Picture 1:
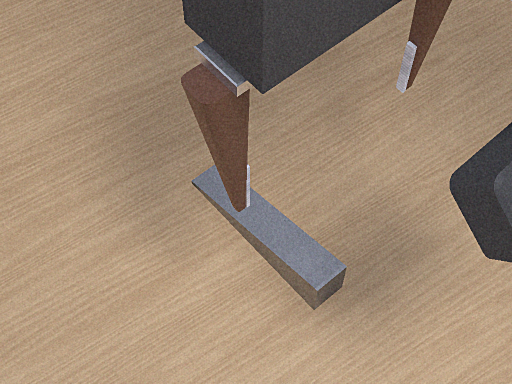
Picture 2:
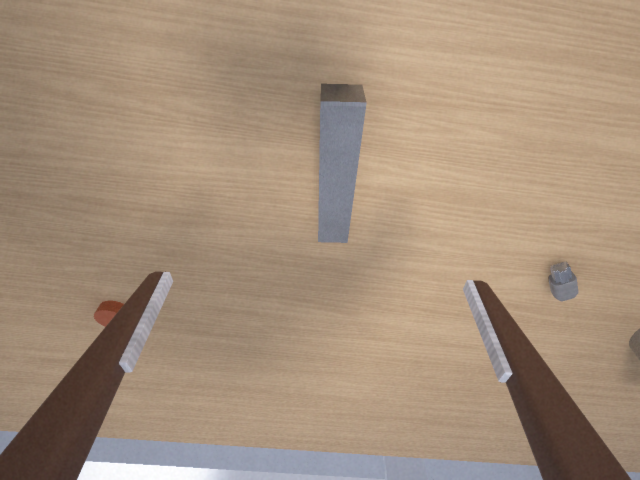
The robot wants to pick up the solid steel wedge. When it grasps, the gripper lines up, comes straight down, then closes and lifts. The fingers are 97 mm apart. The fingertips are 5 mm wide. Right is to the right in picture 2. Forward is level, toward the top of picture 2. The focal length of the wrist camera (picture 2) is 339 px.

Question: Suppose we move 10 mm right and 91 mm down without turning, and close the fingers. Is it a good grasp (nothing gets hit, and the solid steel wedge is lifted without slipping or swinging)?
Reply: No

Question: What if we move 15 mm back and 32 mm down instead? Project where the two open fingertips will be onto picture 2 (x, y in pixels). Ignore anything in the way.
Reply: (208, 243) and (433, 249)

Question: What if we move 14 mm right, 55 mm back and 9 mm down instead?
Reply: (243, 344) and (455, 350)

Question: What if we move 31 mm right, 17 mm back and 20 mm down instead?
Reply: (276, 269) and (513, 275)

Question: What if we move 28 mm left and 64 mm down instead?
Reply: (159, 175) and (363, 180)
